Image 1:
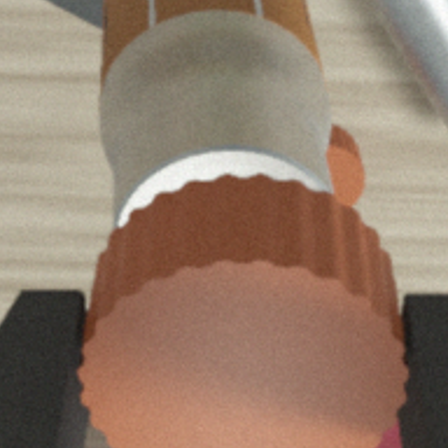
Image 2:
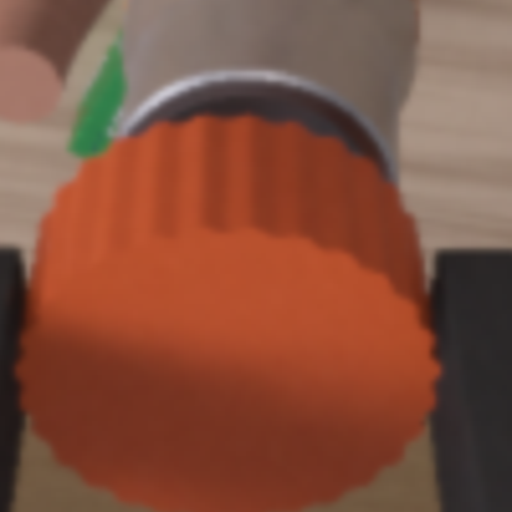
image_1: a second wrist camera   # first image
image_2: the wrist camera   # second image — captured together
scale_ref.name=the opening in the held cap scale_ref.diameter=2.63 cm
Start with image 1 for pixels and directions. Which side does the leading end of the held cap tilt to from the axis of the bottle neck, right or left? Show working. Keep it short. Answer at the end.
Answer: Leading end at [244, 294]
10 mm back along its center line: [244, 364]
If it were straight, that would be at [252, 365]
The difference has a component of 8.1 px left
At about 10.43 px/mm, that's 8.1 / 10.43 = 0.8 mm
Its tail end leans asin(0.8 / 10) = 5° that way, so its leading end points right
Answer: right

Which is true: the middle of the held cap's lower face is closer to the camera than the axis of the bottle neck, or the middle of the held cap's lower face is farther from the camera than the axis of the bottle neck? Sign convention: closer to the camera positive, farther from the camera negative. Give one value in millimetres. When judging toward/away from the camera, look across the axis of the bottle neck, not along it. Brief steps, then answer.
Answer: Image 1: leading end at [244, 294], bottle neck at [227, 240]
Image 2: leading end at [228, 268], bottle neck at [252, 193]
Let g be the gap along the axis, d the offset away from image 1's camera, and s the offset to the right in image 1
s ≈ 1.2 mm
In image 1 it looks 5.7 mm out along the axis: 0.65 g + 0.76 d - 0.01 s = 5.7
In image 2 it looks 6.2 mm out along the axis: 0.63 g - 0.77 d + 0.12 s = 6.2
Solving: g = 9.2 mm, d = -0.3 mm
Answer: +0.3
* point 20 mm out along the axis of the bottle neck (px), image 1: [240, 375]
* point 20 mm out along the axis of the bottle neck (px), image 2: [232, 360]
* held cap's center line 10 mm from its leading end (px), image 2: [227, 358]
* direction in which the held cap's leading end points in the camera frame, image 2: [-0.01, -0.59, 0.81]
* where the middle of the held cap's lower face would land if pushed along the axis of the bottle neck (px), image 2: [238, 196]
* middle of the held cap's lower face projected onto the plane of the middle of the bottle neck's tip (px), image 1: [238, 236]
